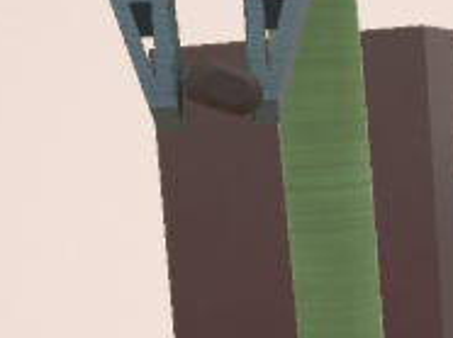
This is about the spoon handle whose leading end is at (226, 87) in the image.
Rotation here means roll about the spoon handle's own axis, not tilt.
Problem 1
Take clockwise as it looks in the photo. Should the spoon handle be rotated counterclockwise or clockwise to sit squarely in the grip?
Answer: counterclockwise
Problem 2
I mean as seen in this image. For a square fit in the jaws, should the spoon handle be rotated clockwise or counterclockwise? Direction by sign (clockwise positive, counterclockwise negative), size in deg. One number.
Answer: -22.8
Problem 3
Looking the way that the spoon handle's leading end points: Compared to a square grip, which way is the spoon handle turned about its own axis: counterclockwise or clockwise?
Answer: counterclockwise
